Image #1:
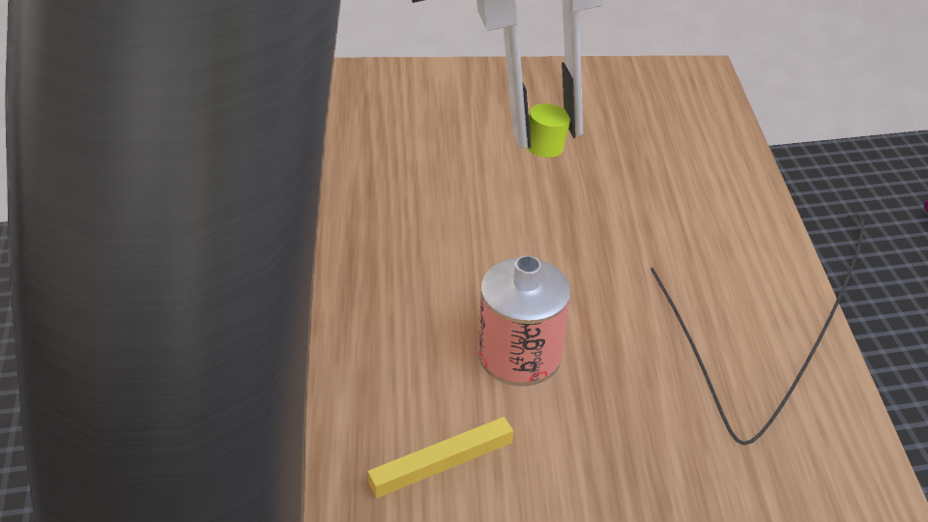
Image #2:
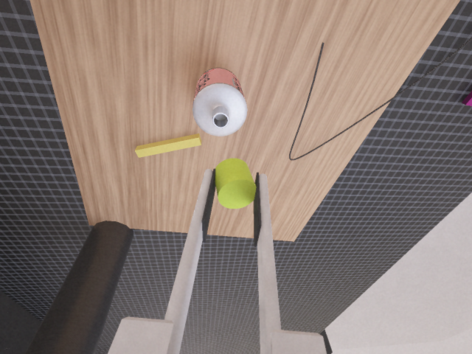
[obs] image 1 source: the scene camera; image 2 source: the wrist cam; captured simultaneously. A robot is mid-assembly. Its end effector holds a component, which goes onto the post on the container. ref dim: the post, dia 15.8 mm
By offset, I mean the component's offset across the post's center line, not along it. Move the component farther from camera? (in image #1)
No
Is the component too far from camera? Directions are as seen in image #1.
Yes
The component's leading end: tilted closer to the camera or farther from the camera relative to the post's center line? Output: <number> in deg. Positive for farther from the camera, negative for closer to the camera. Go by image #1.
-2
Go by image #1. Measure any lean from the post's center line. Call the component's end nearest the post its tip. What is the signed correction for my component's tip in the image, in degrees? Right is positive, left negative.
6°
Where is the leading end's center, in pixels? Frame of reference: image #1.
(543, 145)
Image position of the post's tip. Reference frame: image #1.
(528, 264)
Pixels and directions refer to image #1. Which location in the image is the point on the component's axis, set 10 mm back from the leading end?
(546, 130)
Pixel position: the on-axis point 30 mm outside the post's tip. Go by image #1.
(531, 226)
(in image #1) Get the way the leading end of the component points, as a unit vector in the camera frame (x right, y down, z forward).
[-0.13, 0.74, 0.66]
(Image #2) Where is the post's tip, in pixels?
(220, 120)
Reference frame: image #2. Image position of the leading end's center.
(231, 172)
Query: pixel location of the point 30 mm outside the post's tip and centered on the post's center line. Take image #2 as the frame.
(221, 136)
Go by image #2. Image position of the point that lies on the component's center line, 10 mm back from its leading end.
(234, 183)
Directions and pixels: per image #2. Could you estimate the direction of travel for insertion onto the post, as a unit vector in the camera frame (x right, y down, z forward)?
[-0.08, -0.63, 0.77]
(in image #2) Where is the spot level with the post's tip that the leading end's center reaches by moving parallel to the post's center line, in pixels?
(225, 116)
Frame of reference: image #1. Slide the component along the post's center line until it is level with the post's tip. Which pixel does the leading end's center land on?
(532, 258)
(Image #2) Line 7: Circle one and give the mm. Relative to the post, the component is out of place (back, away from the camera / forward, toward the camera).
Forward, toward the camera, 3.9 mm
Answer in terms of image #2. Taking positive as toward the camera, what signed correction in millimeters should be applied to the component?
-3.9 mm
